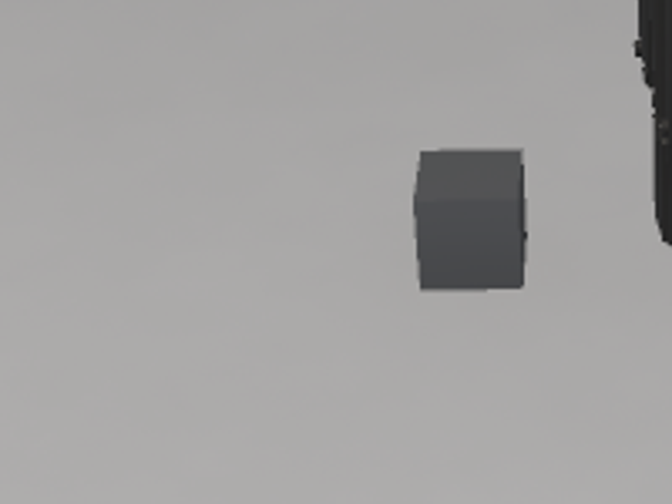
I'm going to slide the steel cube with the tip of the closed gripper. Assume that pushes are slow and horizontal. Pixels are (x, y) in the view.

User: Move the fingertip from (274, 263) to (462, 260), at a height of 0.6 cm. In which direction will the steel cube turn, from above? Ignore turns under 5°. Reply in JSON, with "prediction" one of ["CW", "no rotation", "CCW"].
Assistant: {"prediction": "CCW"}
